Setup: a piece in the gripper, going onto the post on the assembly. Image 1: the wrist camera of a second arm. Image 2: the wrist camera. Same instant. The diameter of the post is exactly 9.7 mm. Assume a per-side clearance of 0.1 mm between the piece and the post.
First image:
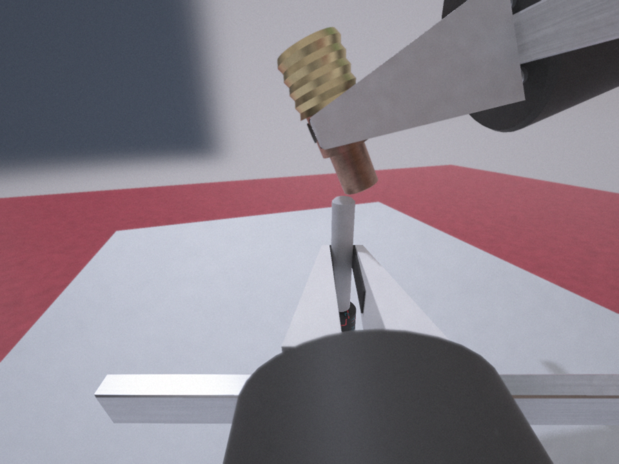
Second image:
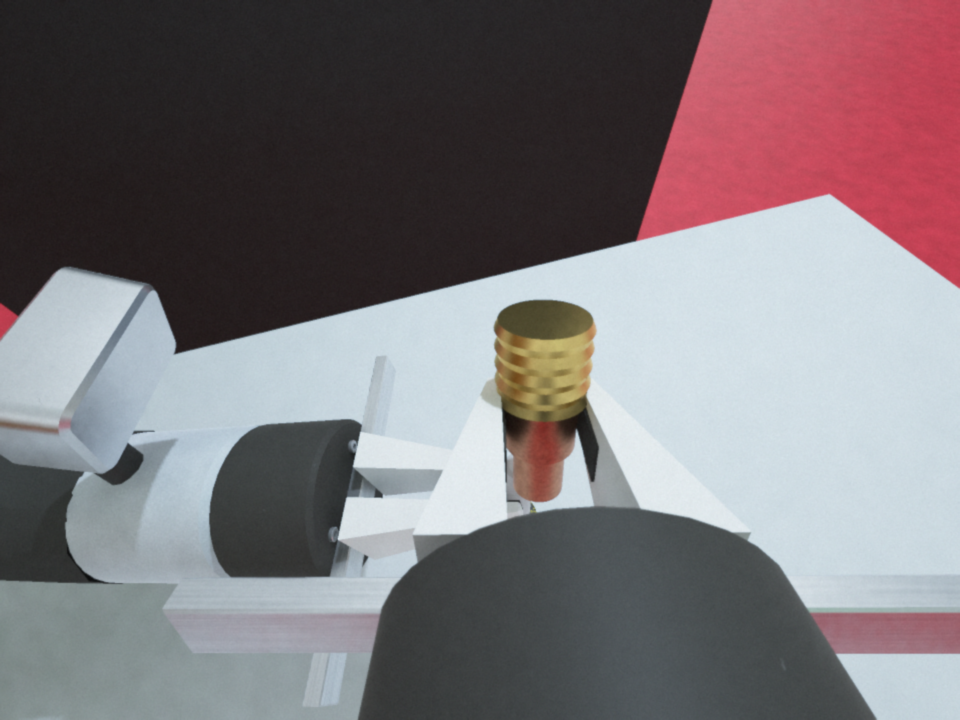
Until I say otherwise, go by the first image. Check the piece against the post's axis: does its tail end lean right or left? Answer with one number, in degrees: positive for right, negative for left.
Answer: -24
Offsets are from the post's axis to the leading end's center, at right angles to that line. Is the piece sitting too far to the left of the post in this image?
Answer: No
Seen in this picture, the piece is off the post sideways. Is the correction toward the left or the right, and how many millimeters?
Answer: Toward the left, 7.0 mm
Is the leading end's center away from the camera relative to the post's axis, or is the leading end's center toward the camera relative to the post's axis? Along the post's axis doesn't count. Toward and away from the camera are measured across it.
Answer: away
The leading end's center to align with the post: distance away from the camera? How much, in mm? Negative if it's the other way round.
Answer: -6.4
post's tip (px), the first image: (343, 198)
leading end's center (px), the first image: (361, 186)
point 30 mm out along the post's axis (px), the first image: (346, 120)
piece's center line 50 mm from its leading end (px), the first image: (312, 63)
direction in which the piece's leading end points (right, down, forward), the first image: [0.42, 0.84, 0.34]
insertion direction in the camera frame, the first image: [0.01, 0.92, 0.39]
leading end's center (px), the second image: (537, 483)
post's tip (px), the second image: (519, 463)
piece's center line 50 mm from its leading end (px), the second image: (543, 339)
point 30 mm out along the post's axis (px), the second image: (520, 420)
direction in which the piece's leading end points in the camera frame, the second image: [0.04, 0.86, 0.51]
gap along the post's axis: 3.5 mm
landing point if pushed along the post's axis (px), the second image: (536, 487)
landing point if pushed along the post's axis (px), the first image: (360, 194)
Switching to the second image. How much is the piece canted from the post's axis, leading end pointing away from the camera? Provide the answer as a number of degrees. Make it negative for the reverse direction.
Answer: -24
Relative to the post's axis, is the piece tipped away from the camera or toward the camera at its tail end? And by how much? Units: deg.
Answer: away, 24°
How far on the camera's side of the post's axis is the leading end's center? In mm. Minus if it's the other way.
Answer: 7.3
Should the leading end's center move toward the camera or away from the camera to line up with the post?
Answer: away
